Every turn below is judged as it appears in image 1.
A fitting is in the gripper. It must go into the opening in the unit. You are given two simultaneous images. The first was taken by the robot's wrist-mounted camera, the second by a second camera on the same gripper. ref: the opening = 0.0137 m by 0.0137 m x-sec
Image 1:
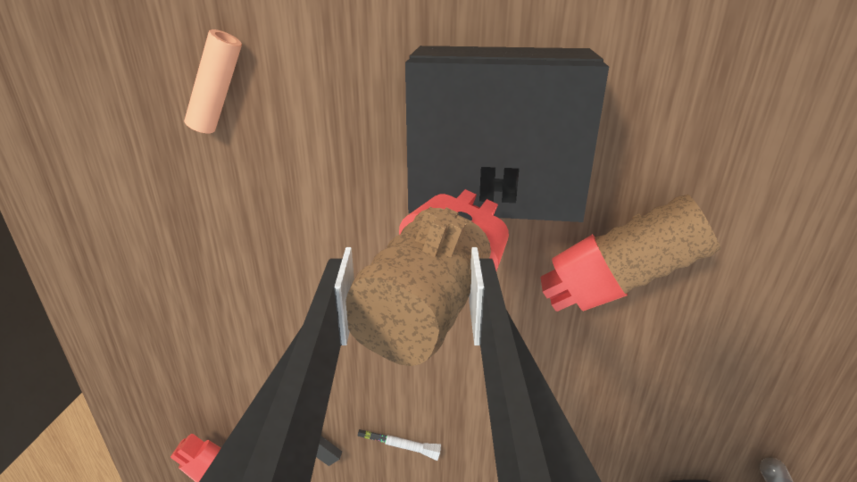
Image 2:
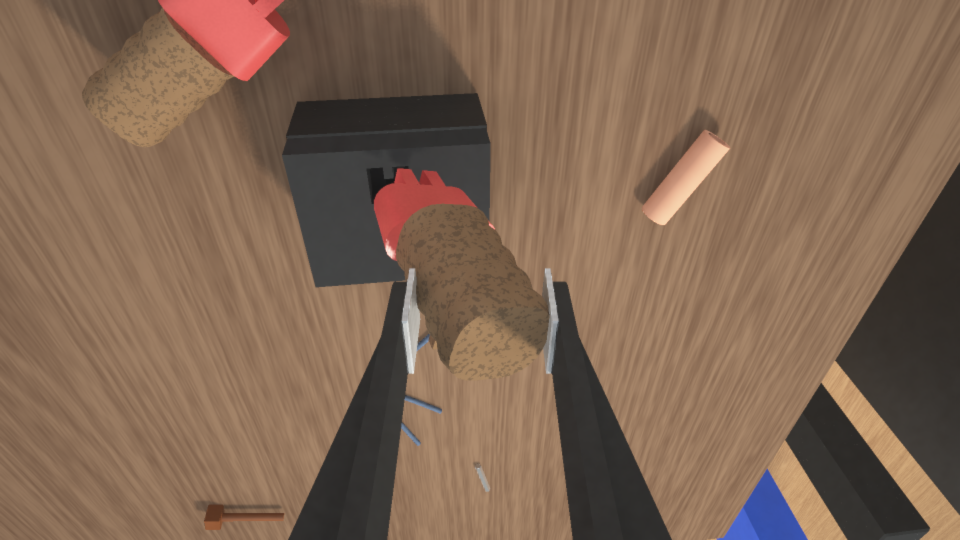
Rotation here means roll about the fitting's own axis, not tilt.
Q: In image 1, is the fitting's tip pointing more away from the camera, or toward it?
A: Away
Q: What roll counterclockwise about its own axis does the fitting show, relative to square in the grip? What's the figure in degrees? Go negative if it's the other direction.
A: -17
